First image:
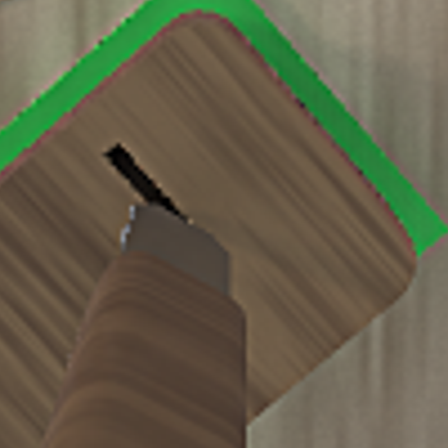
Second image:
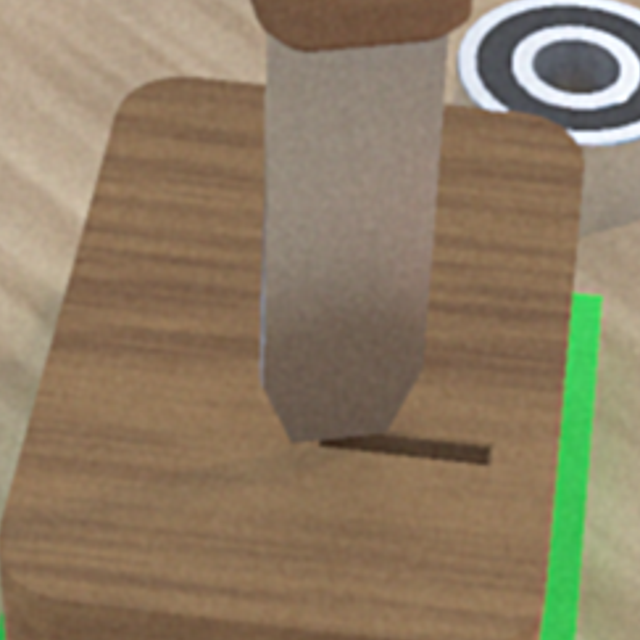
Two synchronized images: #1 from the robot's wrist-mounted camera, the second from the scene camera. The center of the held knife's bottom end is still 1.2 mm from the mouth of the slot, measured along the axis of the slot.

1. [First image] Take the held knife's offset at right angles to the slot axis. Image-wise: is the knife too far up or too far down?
Too far down

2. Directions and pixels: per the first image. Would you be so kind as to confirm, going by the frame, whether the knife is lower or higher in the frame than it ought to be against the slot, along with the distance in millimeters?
Lower, 4 mm

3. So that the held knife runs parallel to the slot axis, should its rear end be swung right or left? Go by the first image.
right

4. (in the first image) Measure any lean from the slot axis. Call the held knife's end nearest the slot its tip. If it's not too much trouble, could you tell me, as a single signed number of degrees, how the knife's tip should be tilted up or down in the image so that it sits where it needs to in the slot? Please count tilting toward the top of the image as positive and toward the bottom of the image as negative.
-3°

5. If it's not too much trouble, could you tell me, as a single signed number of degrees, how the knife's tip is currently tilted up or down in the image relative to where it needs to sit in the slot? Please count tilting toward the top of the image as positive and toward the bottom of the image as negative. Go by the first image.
+3°

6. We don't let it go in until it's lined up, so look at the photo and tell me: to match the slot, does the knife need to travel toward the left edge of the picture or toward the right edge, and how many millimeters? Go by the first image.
Toward the left edge, 5 mm

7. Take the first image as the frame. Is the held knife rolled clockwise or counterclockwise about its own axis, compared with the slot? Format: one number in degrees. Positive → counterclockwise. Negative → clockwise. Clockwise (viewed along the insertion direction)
+20

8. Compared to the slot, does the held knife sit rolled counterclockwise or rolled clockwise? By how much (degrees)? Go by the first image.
20° counterclockwise

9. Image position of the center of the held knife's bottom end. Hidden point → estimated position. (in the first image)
(182, 221)

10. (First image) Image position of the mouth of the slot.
(149, 191)

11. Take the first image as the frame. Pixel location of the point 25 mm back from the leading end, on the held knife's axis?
(175, 265)

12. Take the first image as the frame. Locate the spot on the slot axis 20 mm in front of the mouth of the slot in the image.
(146, 217)

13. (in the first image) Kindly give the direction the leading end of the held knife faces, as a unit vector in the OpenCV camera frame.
[0.04, -0.26, 0.96]

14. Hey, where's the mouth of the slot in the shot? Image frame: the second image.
(404, 444)

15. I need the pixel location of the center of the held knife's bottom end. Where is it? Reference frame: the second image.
(338, 435)

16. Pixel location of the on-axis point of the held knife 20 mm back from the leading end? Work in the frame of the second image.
(346, 275)

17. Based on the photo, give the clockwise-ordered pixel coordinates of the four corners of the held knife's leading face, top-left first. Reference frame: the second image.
(289, 438), (385, 426), (387, 431), (291, 443)

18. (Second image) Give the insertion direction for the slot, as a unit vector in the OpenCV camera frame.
[-0.06, 0.66, 0.75]

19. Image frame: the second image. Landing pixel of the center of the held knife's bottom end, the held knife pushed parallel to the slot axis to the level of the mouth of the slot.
(338, 443)

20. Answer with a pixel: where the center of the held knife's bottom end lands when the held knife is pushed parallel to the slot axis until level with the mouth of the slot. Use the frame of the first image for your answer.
(182, 219)
